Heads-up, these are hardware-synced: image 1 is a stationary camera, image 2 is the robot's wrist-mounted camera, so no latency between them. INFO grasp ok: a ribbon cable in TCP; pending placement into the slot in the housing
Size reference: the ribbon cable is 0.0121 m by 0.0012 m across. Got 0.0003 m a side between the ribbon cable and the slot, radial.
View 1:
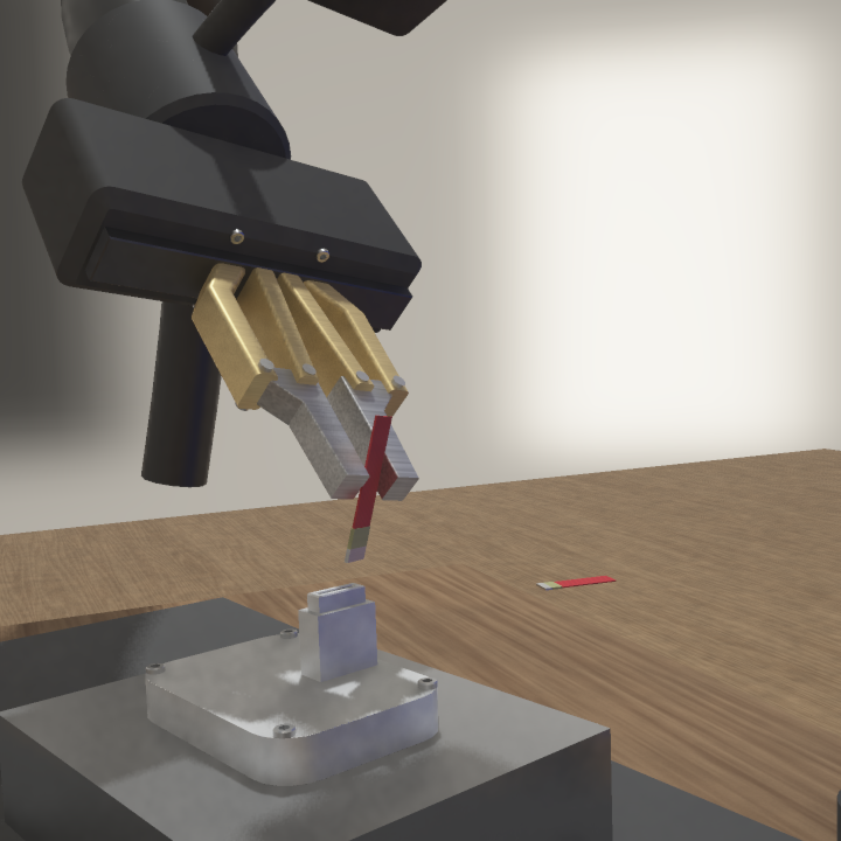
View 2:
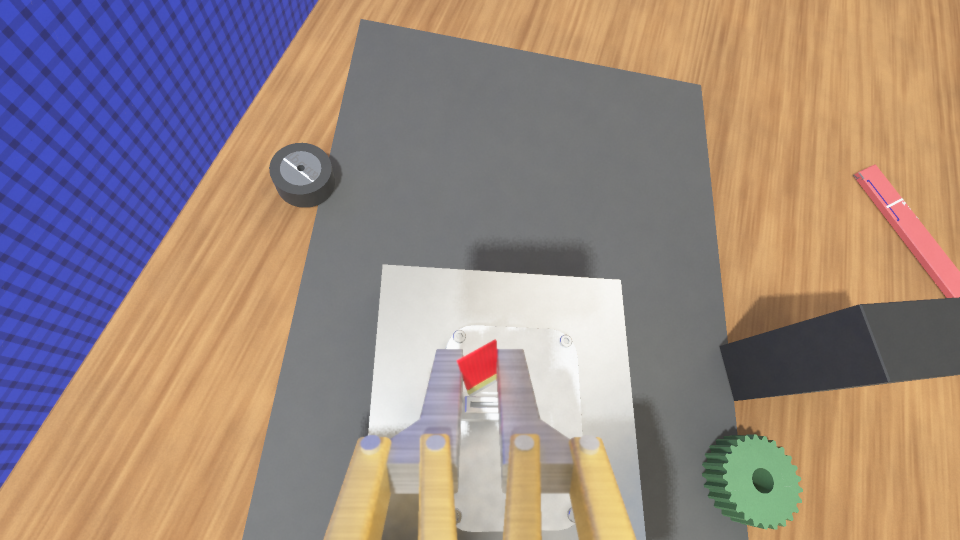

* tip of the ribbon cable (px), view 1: [354, 560]
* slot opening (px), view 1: [336, 589]
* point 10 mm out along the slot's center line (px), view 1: [334, 555]
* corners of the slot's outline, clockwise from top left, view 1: [316, 592], [351, 584], [355, 585], [320, 594]
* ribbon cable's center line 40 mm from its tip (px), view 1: [381, 425]
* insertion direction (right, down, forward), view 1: [0.04, 0.99, 0.10]
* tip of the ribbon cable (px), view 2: [483, 387]
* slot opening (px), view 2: [488, 404]
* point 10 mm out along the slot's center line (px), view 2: [493, 402]
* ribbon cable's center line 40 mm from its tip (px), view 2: [477, 353]
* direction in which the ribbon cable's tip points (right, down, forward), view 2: [0.05, 0.45, 0.89]
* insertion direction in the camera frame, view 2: [-0.16, 0.34, 0.93]
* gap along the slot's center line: 8.8 mm
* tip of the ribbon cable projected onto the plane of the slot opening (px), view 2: [479, 389]
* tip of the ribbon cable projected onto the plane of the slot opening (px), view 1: [355, 590]
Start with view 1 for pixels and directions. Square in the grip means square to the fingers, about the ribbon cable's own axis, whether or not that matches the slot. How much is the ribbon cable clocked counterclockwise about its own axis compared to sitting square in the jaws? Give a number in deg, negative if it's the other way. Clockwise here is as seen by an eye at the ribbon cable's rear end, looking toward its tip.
29.3
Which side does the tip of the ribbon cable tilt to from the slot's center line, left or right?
left
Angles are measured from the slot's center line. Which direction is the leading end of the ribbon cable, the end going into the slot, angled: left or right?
left
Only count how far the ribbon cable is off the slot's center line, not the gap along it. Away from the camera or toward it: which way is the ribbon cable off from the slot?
toward
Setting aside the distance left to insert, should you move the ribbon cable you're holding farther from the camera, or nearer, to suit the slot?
Farther
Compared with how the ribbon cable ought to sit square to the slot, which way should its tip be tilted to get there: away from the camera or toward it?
Away from the camera
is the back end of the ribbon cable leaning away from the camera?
yes
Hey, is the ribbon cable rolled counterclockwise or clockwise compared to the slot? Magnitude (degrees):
counterclockwise, 29.4°
